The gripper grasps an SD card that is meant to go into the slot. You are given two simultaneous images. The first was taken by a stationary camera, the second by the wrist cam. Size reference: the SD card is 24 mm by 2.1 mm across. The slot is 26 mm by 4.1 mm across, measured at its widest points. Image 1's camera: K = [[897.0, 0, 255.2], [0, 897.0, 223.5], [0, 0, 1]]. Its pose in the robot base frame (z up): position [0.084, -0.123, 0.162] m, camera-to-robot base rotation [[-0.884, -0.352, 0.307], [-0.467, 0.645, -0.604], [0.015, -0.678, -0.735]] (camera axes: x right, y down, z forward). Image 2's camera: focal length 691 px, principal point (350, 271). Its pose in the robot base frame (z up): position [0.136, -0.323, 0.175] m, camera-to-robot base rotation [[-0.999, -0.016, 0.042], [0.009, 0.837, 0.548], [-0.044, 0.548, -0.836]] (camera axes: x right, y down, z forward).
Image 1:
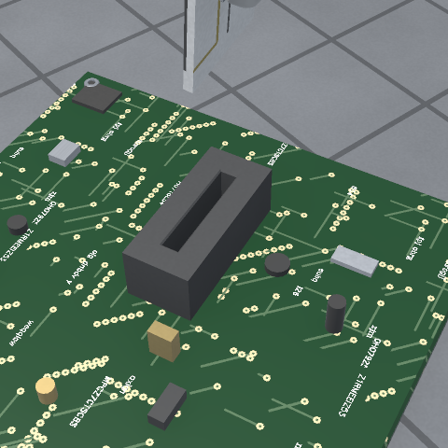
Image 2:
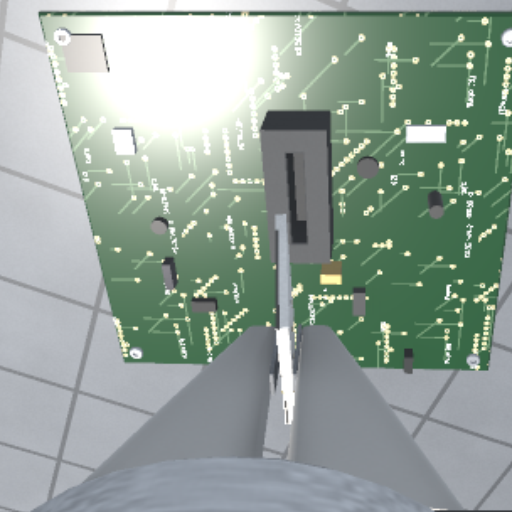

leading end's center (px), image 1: (219, 52)
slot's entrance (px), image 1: (200, 208)
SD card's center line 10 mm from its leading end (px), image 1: (221, 14)
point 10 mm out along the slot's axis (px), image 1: (199, 176)
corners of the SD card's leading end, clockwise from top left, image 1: (244, 14), (253, 18), (192, 94), (183, 89)
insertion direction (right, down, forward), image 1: [-0.01, 0.68, 0.74]
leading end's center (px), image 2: (284, 262)
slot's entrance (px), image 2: (297, 200)
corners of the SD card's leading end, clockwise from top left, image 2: (275, 214), (286, 213), (293, 305), (283, 305)
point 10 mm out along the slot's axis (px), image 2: (292, 219)
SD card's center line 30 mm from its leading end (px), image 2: (287, 371)
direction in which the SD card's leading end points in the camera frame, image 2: [-0.09, -0.63, 0.77]
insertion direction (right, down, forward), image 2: [0.04, -0.55, 0.84]
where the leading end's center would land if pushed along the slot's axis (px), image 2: (303, 178)
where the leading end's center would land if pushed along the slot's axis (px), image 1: (222, 194)
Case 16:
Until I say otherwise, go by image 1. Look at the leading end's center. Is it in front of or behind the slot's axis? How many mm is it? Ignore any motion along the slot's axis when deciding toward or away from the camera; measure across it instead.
behind, 4.3 mm
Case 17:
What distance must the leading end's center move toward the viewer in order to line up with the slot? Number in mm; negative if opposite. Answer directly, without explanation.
4.3
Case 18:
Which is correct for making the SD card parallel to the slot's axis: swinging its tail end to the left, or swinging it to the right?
left
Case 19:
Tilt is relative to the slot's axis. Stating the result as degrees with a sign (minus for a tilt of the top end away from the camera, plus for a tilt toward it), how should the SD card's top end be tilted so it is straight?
-9°
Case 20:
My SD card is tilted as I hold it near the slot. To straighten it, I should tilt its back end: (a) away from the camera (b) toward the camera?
a
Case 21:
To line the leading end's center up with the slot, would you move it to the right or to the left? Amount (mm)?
left, 5.0 mm
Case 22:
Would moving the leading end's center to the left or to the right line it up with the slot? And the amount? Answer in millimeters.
left, 5.0 mm
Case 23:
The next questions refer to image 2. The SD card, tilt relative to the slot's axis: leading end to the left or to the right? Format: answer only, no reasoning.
left
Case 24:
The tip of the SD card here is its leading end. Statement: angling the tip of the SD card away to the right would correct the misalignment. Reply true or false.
true
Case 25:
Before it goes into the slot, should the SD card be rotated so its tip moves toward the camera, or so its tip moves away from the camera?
It should be rotated so its tip moves away from the camera.
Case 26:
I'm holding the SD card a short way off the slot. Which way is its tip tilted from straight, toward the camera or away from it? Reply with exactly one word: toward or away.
toward
